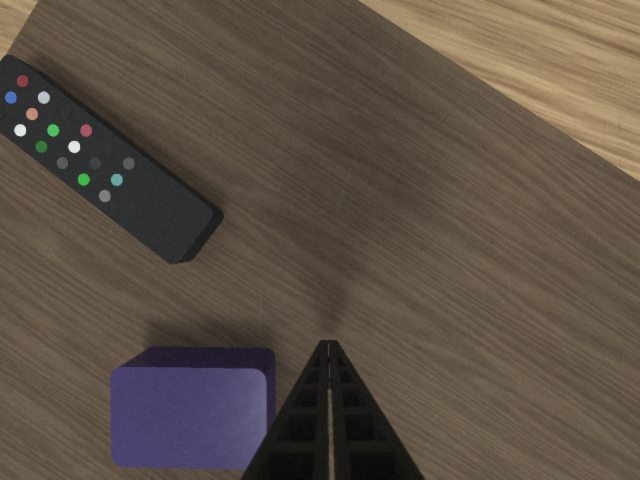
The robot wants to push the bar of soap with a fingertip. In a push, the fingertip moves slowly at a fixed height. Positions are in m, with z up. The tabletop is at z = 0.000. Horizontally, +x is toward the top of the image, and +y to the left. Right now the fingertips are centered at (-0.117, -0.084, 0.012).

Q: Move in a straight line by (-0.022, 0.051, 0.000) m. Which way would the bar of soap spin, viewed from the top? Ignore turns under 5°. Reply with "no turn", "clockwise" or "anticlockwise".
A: no turn
